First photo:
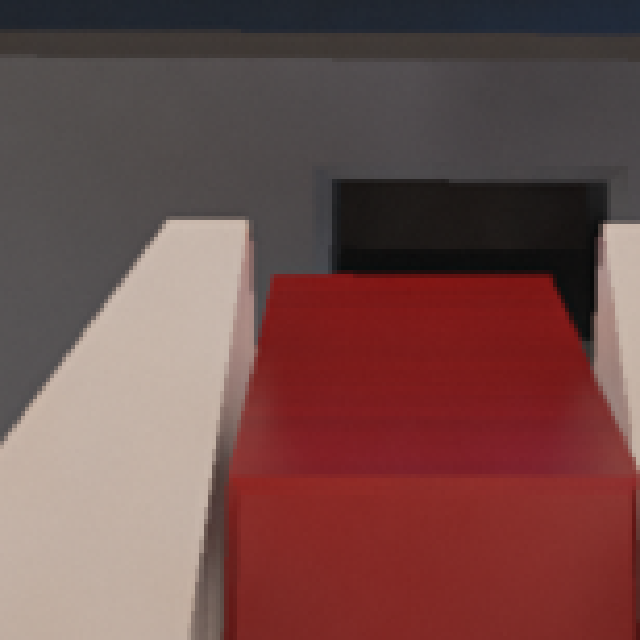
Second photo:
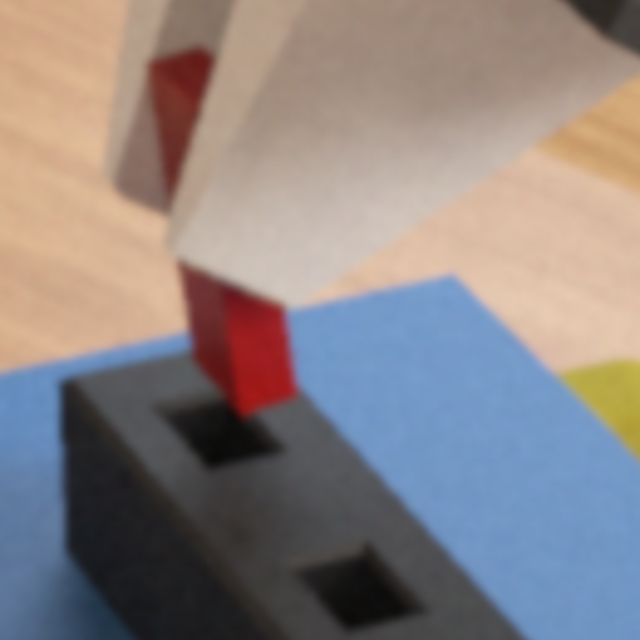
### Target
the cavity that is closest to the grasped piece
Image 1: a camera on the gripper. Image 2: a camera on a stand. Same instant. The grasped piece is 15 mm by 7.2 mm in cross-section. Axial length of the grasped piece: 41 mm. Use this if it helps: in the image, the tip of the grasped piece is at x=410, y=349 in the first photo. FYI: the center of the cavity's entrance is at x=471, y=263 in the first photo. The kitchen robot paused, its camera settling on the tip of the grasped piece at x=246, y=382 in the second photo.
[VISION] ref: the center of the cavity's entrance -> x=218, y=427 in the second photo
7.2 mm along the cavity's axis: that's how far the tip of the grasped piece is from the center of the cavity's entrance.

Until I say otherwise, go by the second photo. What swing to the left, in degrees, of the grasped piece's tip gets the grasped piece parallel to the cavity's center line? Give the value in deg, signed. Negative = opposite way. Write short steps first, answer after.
Tip at x=246, y=382
30 mm back along its center line: x=211, y=159
If it were straight, that would be at x=239, y=154
The difference has a component of 28.4 px to the left
At about 8.79 px/mm, that's 28.4 / 8.79 = 3.2 mm
Its back end leans asin(3.2 / 30) = 6° that way, so its tip points to the right
So: +6

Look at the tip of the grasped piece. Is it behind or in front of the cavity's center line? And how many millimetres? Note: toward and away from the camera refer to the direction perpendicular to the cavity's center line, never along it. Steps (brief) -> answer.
The second photo: tip at x=246, y=382, cavity at x=218, y=427
The first photo: tip at x=410, y=349, cavity at x=471, y=263
Let g be the gap along the axis, d the offset away from the second photo's camera, and s the offset to the right in the second photo
s ≈ 3.4 mm
In the second photo it looks 5.1 mm out along the axis: 0.88 g + 0.48 d = 5.1
In the first photo it looks -3.7 mm across the axis (right is positive): 0.89 d - 0.46 s = -3.7
Solving: g = 7.1 mm, d = -2.4 mm
So: 2.4 mm in front

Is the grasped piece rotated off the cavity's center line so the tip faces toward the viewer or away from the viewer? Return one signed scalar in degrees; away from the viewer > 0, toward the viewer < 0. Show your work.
If it were straight, the grasped piece would be seen about 62° from end-on
It's seen about 61° from end-on
Its back end leans 62 - 61 = 1° toward the viewer, so its tip points away from the viewer
So: +1

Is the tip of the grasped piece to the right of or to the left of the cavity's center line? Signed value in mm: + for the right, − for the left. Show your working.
Tip at x=246, y=382, cavity at x=218, y=427
Gap along the axis ≈ 7.2 mm
Pushed straight in, it lands at x=247, y=436
Its miss has a component of 29.0 px to the right
Scale that way ≈ 8.58 px/mm
Offset = 29.0 / 8.58 = 3.4 mm
So: +3.4
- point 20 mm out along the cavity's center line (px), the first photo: x=483, y=386
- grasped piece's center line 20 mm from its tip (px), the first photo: x=420, y=444
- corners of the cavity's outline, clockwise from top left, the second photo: x=159, y=405, x=226, y=391, x=277, y=450, x=210, y=465
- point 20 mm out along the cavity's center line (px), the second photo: x=213, y=278
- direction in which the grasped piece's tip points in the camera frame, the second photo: [0.05, 0.90, 0.44]
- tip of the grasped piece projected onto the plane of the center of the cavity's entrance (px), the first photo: x=410, y=307

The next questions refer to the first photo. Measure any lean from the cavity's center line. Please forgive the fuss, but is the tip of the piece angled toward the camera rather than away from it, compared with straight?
No

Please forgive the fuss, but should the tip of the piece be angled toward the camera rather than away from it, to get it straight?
Yes
